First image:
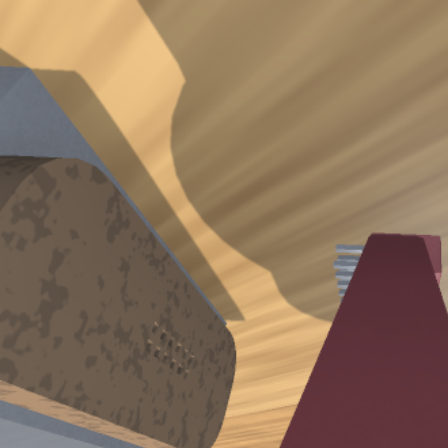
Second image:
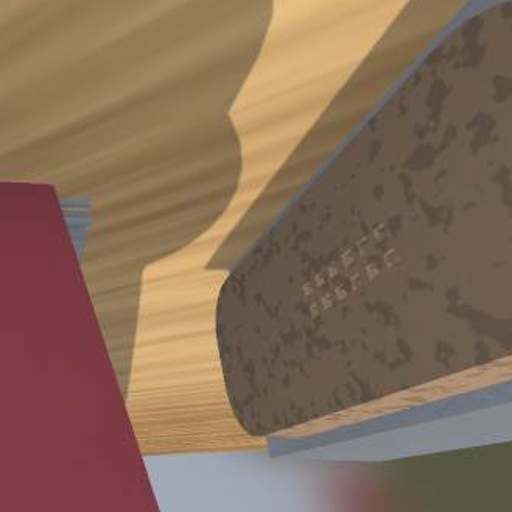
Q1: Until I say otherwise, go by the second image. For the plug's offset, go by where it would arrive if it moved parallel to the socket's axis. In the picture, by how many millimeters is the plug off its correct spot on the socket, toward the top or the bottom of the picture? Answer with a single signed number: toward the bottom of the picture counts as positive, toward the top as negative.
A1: -3.9 mm
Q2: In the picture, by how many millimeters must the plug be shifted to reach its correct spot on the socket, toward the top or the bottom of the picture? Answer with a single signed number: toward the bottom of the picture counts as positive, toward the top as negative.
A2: +3.9 mm
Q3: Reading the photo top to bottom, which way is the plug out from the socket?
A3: Toward the top
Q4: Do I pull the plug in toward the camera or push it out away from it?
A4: Pull it in toward the camera, 17.0 mm.
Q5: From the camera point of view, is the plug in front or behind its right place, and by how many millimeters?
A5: Behind, 17.0 mm
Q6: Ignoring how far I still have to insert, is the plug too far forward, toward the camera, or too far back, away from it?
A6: It's too far back.
